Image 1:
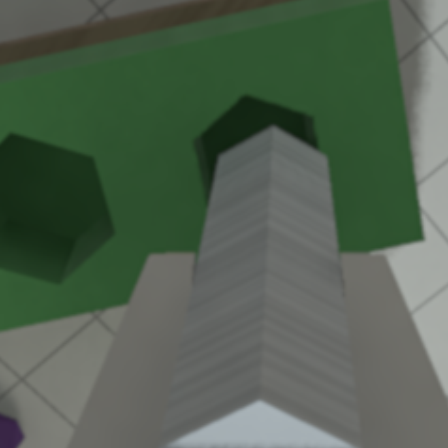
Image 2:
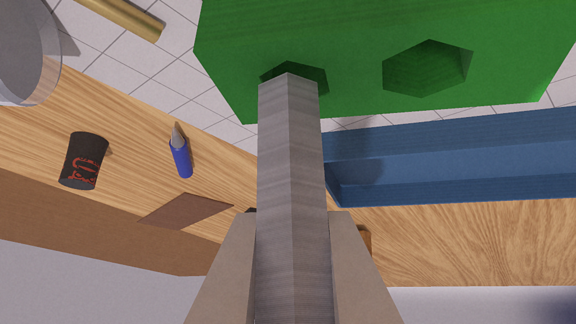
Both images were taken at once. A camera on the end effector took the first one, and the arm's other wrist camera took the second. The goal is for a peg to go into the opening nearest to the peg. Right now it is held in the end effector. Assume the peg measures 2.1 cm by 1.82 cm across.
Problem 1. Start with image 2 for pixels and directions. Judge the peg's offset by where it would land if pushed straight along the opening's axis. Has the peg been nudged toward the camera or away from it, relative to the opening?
Toward it

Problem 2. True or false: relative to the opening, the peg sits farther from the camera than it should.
False

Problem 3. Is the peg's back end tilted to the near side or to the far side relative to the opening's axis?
near side

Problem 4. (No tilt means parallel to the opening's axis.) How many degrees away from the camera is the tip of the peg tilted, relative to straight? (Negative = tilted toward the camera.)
4°

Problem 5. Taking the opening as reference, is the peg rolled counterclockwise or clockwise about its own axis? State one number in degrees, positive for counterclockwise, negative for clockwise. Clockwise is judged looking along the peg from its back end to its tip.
-12

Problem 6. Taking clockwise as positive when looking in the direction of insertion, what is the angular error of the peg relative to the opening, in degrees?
12°

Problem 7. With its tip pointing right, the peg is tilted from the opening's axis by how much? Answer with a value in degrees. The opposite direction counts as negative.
-4

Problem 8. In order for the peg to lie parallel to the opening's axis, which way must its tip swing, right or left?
right

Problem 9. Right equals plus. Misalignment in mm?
-2 mm

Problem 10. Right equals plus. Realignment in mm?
2 mm
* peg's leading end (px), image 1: (272, 185)
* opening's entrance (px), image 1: (259, 162)
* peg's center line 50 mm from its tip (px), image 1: (267, 323)
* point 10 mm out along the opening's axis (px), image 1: (262, 177)
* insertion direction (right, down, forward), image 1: [-0.06, -0.38, 0.92]
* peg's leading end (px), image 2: (288, 94)
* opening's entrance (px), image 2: (295, 84)
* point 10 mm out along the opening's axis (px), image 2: (294, 110)
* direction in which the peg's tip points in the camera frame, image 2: [-0.02, -0.88, 0.47]
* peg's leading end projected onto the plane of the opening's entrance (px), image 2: (289, 79)
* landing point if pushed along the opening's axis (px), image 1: (270, 176)

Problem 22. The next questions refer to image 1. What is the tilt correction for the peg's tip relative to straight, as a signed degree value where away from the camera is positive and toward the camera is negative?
+3°

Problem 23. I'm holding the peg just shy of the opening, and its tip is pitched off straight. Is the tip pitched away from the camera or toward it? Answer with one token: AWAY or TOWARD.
TOWARD
